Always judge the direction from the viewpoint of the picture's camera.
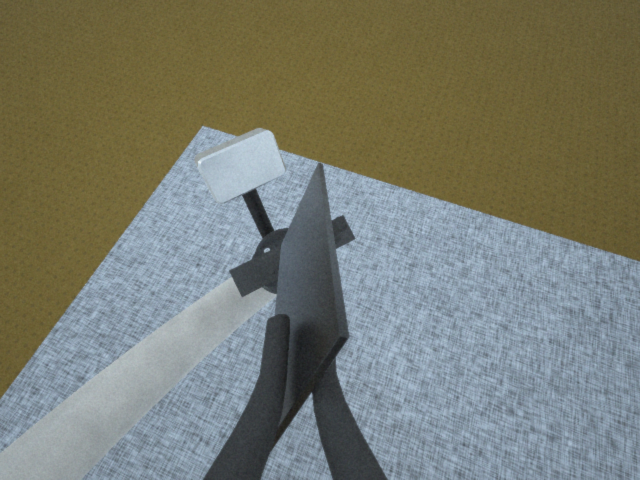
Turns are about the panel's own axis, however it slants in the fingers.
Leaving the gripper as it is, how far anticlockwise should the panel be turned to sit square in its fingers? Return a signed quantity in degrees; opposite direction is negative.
+25
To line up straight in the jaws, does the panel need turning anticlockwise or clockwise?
Anticlockwise
